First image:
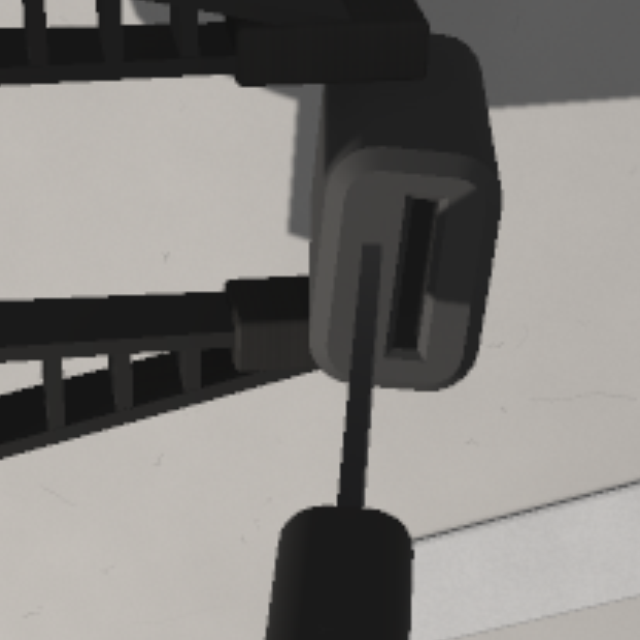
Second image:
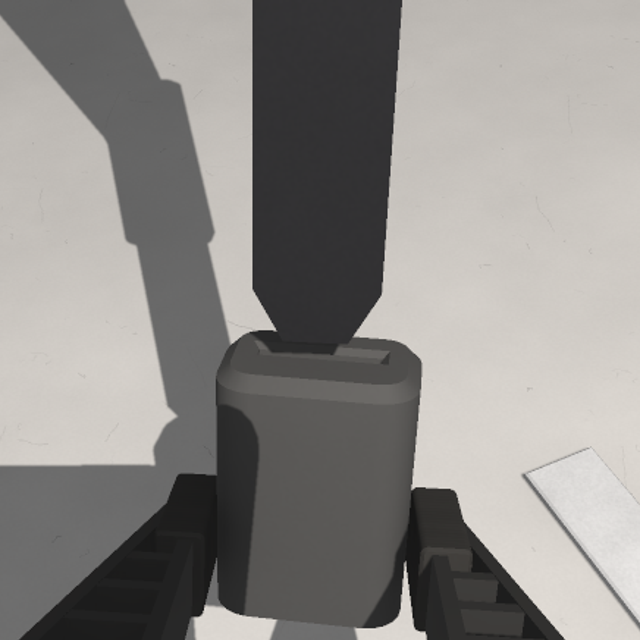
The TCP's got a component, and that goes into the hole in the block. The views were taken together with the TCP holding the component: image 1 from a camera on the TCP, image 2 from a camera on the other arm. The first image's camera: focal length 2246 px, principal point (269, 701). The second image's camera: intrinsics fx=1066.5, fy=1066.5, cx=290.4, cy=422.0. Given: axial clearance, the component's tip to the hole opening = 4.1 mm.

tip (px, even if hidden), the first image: (370, 288)
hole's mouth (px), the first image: (415, 279)
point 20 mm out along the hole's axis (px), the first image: (422, 360)
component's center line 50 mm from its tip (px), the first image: (350, 516)
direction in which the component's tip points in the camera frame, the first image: [0.07, -0.57, 0.82]
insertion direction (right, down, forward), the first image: [0.02, -0.58, 0.81]
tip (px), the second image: (315, 341)
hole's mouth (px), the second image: (320, 352)
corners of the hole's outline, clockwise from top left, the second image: (259, 343), (383, 353), (382, 361), (256, 351)
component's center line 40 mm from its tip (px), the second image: (325, 45)
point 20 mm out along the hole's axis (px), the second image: (325, 219)
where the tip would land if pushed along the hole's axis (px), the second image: (314, 367)
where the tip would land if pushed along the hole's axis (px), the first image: (369, 272)
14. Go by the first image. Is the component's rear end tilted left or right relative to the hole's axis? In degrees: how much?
left, 3 deg
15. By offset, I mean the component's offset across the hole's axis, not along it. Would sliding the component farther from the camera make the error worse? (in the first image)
No
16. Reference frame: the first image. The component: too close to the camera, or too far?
Too close
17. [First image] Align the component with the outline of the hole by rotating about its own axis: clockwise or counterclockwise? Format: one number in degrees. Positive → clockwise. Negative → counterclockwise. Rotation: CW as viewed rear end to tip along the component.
4
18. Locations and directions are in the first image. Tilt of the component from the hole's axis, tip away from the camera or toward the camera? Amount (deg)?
away, 1 deg
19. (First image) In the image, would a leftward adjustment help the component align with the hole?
No
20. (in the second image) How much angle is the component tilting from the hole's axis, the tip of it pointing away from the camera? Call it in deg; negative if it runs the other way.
3
